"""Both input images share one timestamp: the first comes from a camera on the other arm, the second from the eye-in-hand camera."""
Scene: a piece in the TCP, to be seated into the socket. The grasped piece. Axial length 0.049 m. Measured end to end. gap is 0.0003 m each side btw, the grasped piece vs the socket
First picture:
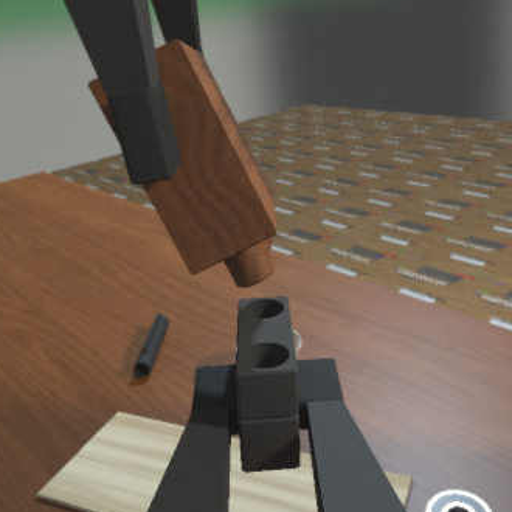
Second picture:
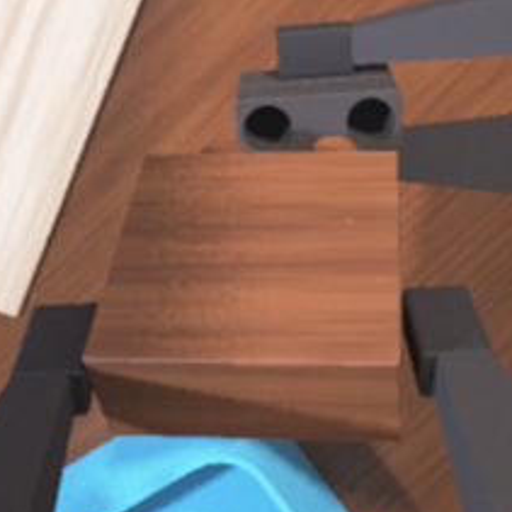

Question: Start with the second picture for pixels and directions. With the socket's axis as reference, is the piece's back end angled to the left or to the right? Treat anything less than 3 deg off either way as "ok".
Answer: left
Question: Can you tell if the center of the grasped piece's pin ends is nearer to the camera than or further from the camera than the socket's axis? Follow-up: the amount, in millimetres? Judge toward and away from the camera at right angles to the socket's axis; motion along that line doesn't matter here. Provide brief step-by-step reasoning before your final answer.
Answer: The second picture: tip at (279, 153), socket at (319, 125)
The first picture: tip at (257, 264), socket at (264, 330)
Let g be the gap along the axis, d the offset away from the second picture's camera, and s the offset to the right in the second picture
s ≈ -7.7 mm
In the second picture it looks 4.1 mm out along the axis: 0.3 g + 0.95 d + 0.07 s = 4.1
In the first picture it looks 14.5 mm out along the axis: 0.87 g + 0.01 d - 0.49 s = 14.5
Solving: g = 12.3 mm, d = 1.0 mm
Answer: further, 1.0 mm
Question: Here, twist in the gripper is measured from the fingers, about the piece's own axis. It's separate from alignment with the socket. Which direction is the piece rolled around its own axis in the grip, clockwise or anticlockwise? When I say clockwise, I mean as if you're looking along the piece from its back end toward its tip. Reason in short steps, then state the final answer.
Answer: Across its tip, its midline runs from (202, 154) to (359, 152)
Square in the fingers, that would run from (201, 148) to (359, 158)
So it's rolled about 6° anticlockwise
Answer: anticlockwise
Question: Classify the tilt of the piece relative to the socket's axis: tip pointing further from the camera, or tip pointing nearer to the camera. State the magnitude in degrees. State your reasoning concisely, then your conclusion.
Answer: Tip at (279, 153)
30 mm back along its center line: (261, 290)
If it were straight, that would be at (278, 220)
The difference has a component of 77.2 px further from the camera
At about 6.29 px/mm, that's 77.2 / 6.29 = 12.3 mm
Its back end leans asin(12.3 / 30) = 24° that way, so its tip points nearer to the camera
Answer: nearer, 24 deg
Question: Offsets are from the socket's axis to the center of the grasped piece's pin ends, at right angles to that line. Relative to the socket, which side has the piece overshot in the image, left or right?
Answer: Left
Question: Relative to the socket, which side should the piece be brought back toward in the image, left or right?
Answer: Right
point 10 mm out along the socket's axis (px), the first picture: (262, 288)
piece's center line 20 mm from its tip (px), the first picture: (216, 185)
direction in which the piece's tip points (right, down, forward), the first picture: [0.44, 0.88, 0.17]
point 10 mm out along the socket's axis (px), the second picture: (321, 141)
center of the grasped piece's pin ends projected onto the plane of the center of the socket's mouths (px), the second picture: (280, 132)
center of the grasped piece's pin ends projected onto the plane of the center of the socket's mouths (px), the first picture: (259, 313)
